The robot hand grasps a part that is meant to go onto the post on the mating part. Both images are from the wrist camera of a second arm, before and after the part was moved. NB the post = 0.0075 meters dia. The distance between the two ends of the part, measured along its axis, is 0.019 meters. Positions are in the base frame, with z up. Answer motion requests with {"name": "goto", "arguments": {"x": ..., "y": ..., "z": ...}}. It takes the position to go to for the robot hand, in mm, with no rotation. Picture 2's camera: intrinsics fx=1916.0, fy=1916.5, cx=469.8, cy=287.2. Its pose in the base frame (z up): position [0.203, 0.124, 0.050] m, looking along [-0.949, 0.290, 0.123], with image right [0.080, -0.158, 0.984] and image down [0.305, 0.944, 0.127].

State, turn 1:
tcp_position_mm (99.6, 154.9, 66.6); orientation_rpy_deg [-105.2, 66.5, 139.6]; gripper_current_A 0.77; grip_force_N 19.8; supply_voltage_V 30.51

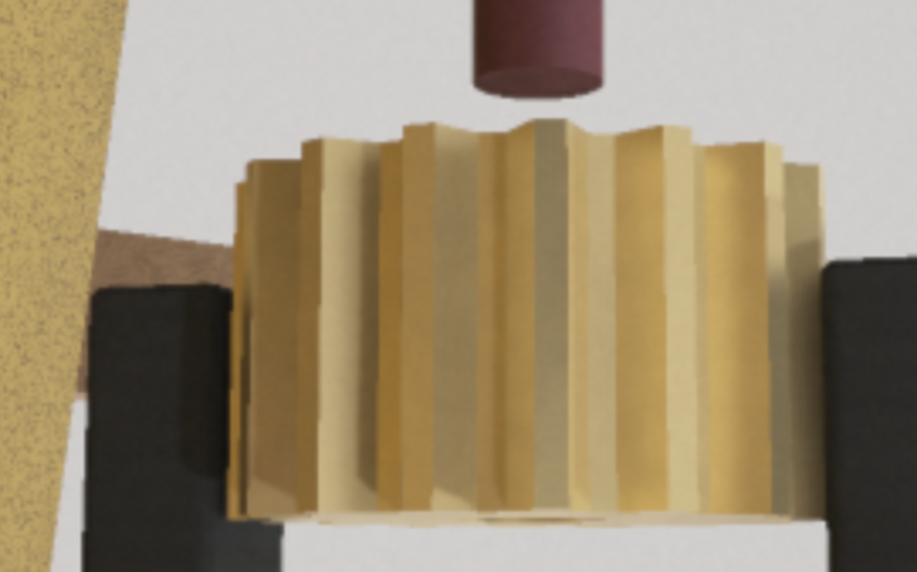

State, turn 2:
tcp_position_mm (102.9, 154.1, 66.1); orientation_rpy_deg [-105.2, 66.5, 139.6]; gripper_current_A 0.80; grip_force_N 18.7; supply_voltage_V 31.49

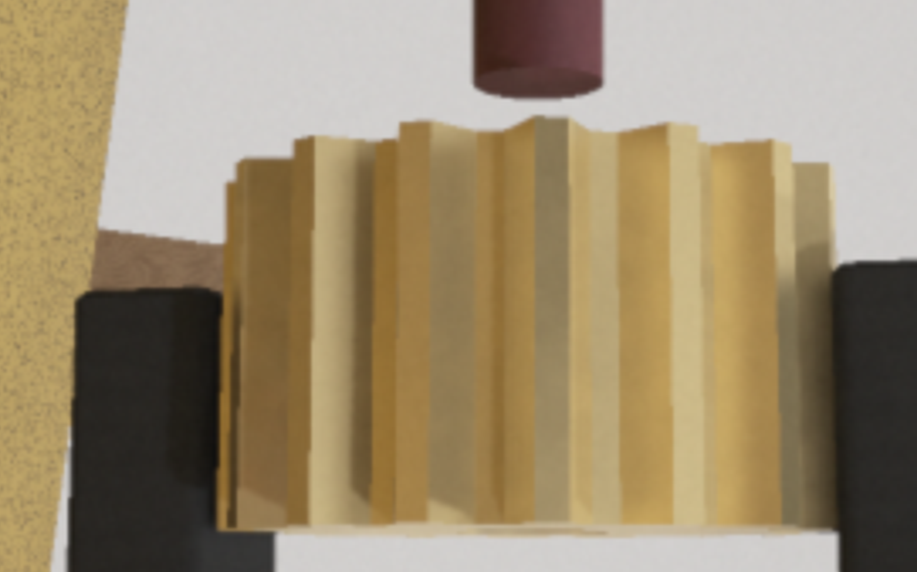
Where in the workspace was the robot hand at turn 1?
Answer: (99.6, 154.9, 66.6)
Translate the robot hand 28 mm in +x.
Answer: {"name": "goto", "arguments": {"x": 130.9, "y": 154.1, "z": 66.1}}
